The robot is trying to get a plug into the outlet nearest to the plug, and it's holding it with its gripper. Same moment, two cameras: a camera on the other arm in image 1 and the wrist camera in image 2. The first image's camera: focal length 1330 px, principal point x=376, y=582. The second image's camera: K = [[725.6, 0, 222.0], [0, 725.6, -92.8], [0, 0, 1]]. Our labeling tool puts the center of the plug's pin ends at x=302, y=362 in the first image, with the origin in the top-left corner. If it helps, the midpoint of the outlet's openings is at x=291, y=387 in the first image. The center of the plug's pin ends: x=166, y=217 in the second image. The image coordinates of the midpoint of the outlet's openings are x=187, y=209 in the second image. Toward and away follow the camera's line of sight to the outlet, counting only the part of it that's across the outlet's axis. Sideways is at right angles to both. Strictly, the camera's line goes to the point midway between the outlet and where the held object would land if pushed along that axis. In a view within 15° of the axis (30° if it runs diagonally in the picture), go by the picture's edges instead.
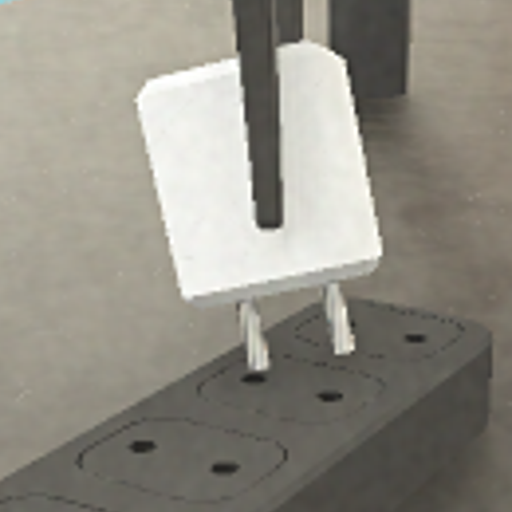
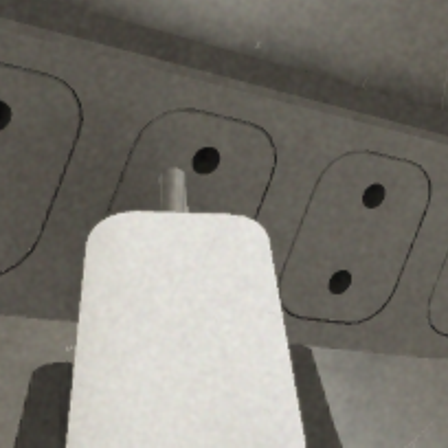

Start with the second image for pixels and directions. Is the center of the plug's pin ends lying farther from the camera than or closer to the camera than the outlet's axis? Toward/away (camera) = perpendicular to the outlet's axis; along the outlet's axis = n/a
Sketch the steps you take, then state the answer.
The second image: tip at x=166, y=217, outlet at x=187, y=209
The first image: tip at x=302, y=362, outlet at x=291, y=387
Let g be the gap along the axis, d the offset away from the second image's camera, and s the offset to the right in the second image
s ≈ -3.8 mm
In the second image it looks -0.8 mm out along the axis: 0.6 g + 0.8 d + 0.02 s = -0.8
In the first image it looks 5.2 mm out along the axis: 0.92 g - 0.1 d - 0.37 s = 5.2
Solving: g = 3.7 mm, d = -3.7 mm
Answer: Closer
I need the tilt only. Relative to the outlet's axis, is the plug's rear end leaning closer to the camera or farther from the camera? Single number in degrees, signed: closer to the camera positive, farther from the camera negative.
-7
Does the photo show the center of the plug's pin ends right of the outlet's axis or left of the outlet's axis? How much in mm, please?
3.8 mm left
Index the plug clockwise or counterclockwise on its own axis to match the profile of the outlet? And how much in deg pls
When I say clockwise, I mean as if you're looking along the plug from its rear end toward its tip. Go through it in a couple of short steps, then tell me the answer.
Across its tip, its midline runs from x=154, y=217 to x=178, y=217
Matched to the outlet, that would run from x=155, y=214 to x=177, y=220
So it's rolled about 18° counterclockwise
Answer: 18 degrees clockwise
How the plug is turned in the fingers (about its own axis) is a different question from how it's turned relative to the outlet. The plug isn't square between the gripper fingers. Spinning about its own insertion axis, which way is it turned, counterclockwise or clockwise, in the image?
clockwise
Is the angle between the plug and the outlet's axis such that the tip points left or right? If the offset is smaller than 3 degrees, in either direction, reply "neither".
Right
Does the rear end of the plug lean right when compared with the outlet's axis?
No
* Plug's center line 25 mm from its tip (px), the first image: x=277, y=244
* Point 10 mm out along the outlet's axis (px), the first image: x=290, y=342
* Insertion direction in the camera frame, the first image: [-0.01, 0.86, 0.52]
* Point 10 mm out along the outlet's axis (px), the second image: x=206, y=241
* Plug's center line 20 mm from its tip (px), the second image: x=169, y=323
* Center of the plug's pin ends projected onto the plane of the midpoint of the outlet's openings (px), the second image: x=160, y=206
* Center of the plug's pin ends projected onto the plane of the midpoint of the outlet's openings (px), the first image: x=303, y=379
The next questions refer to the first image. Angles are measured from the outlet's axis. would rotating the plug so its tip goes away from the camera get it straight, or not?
yes
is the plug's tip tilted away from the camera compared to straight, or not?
no
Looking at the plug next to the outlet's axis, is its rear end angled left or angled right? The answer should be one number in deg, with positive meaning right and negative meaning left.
-11
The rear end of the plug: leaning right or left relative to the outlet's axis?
Left
